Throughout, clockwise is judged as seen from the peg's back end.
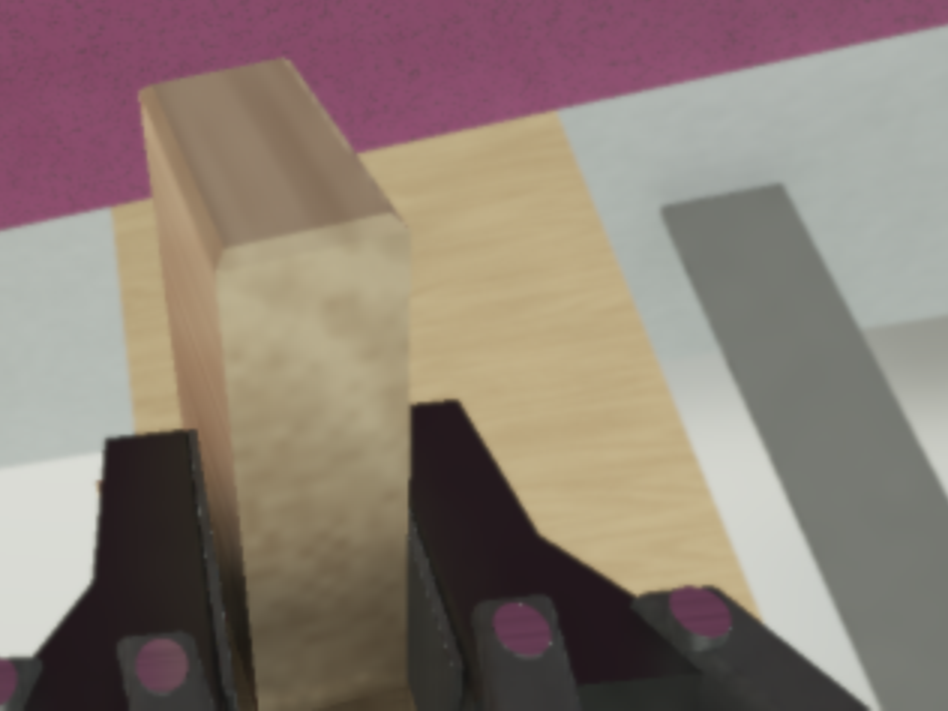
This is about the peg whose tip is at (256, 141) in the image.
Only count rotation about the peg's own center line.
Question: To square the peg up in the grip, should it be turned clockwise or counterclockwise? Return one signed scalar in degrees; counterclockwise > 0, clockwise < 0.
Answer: 8.2
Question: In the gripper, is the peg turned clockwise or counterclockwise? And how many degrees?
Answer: 8.2° clockwise
